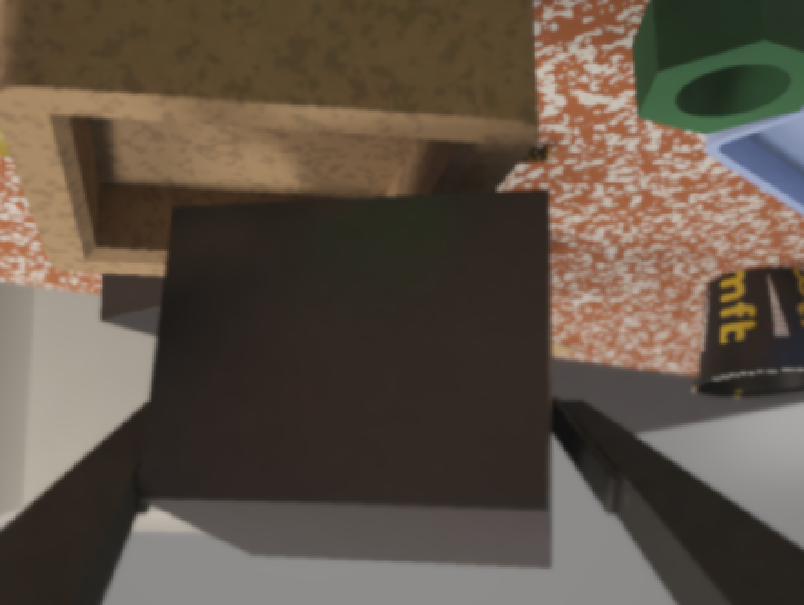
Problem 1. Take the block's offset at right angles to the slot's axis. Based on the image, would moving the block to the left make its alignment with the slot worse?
No
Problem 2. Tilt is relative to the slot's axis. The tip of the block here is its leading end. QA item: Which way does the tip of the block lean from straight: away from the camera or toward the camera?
The tip leans 5° away from the camera.
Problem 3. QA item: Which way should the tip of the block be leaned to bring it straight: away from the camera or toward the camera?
The tip should be leaned 5° toward the camera.
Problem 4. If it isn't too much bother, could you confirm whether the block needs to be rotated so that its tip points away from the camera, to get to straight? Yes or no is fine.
No
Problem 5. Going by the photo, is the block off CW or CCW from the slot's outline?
It's off 22° CCW.
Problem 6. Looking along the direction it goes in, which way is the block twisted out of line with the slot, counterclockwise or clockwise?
It's twisted 22° counterclockwise out of line.
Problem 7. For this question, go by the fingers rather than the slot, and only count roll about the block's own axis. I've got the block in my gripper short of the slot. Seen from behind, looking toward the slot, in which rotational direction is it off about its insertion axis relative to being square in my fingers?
Counter-clockwise
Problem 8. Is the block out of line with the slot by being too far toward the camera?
No
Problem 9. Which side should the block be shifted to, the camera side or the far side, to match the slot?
The camera side, 3.7 mm.
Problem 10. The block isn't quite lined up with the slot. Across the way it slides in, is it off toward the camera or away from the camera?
away
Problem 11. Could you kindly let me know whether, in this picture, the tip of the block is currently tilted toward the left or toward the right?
The tip is tilted toward the right.
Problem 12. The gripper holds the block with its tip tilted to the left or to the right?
The tip is tilted to the right.
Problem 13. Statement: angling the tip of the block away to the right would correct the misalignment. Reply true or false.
false
